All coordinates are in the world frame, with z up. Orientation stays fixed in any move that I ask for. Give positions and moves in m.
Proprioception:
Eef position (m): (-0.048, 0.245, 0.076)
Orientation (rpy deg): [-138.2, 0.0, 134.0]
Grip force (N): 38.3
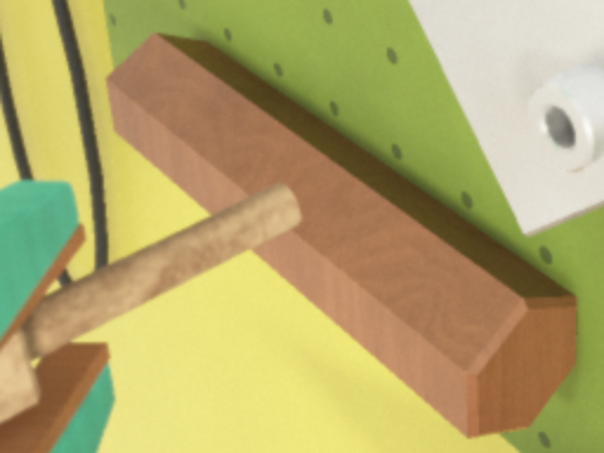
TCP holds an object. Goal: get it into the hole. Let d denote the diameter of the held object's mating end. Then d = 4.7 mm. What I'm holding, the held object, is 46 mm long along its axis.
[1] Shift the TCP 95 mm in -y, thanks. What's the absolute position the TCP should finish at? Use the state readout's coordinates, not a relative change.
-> (-0.048, 0.150, 0.076)
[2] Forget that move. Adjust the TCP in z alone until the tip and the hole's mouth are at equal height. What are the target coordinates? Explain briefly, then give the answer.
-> Now at (-0.048, 0.245, 0.076)
Move by (0.000, 0.000, -0.028)
x: -0.048 + 0.000 = -0.048
y: 0.245 + 0.000 = 0.245
z: 0.076 - 0.028 = 0.048
Answer: (-0.048, 0.245, 0.048)
